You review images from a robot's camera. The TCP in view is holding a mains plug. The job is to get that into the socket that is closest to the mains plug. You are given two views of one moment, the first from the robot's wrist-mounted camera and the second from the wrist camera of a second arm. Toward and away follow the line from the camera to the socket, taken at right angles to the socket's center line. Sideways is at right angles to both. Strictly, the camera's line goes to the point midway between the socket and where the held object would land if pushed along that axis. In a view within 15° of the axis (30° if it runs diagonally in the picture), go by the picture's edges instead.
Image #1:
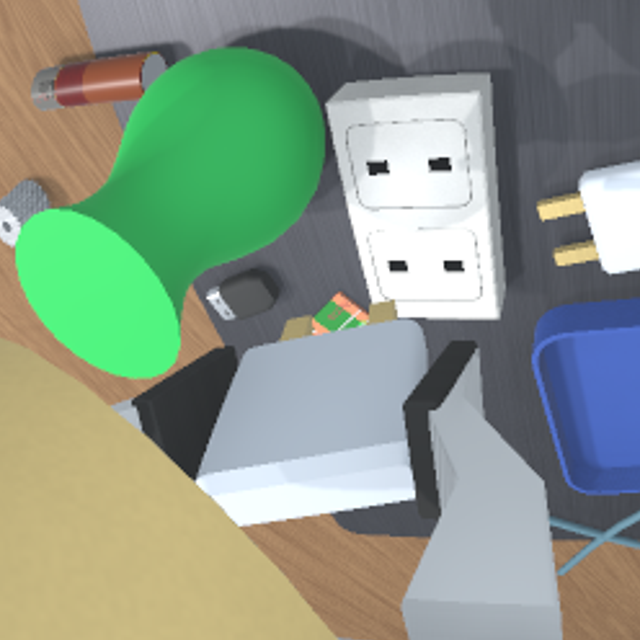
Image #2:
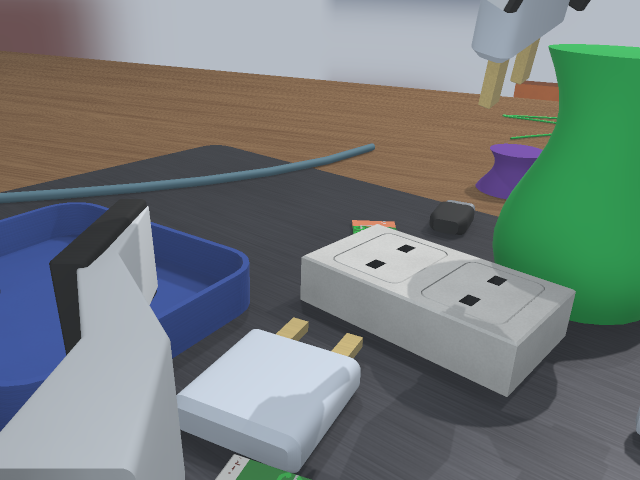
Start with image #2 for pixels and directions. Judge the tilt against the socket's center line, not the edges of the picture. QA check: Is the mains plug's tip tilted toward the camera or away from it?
The tip is tilted 18.1° away from the camera.
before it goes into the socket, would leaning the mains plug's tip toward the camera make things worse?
no
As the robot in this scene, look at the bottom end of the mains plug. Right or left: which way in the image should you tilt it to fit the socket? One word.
right
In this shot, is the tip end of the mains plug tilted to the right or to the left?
It's tilted to the left.
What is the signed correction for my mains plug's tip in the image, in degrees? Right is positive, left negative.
5.0°
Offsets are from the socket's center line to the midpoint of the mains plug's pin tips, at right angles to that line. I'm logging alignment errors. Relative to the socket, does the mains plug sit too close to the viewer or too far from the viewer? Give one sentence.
It sits too far from the viewer.
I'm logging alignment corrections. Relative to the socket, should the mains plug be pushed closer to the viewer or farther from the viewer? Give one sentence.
It should be pushed closer to the viewer.
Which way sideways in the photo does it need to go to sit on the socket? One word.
right
